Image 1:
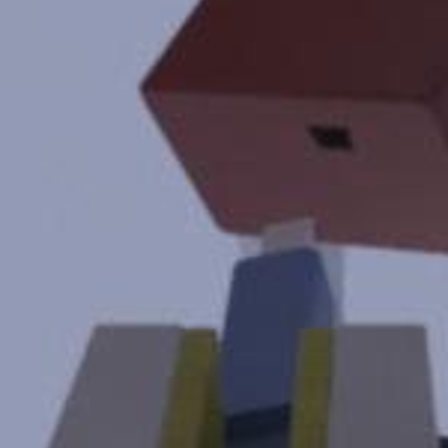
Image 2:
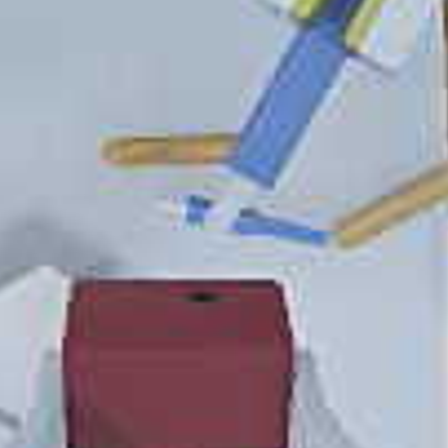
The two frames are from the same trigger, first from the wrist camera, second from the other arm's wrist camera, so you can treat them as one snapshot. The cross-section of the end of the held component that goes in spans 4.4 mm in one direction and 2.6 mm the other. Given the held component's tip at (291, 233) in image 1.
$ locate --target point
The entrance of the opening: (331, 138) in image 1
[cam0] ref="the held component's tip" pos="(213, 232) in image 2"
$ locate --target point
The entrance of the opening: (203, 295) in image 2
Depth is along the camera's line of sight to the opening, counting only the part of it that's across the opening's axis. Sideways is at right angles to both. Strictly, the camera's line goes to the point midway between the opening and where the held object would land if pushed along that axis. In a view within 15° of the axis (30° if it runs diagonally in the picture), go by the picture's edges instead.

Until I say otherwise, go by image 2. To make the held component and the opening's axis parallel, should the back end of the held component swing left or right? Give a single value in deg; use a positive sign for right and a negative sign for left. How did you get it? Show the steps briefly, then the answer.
Tip at (213, 232)
30 mm back along its center line: (309, 64)
If it were straight, that would be at (217, 48)
The difference has a component of 95.5 px right
At about 6.68 px/mm, that's 95.5 / 6.68 = 14.3 mm
Its back end leans asin(14.3 / 30) = 28° that way, so its tip points left
So: -28

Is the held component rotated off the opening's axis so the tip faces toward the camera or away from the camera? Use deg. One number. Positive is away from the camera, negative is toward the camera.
-18

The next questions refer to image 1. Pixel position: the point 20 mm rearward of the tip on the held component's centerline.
(277, 349)

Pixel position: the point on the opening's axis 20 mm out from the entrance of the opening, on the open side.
(236, 295)

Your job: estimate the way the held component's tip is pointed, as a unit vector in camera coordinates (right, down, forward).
[0.00, -0.46, 0.89]

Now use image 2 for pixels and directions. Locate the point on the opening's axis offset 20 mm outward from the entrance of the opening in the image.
(205, 183)

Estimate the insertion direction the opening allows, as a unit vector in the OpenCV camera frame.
[0.00, 0.92, 0.39]

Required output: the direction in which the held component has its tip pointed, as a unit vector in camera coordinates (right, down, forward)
[-0.49, 0.87, 0.09]

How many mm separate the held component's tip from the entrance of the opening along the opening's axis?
11.7 mm

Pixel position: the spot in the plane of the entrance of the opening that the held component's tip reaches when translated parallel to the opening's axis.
(211, 297)

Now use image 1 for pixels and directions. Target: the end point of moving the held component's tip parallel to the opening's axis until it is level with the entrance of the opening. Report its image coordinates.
(345, 143)
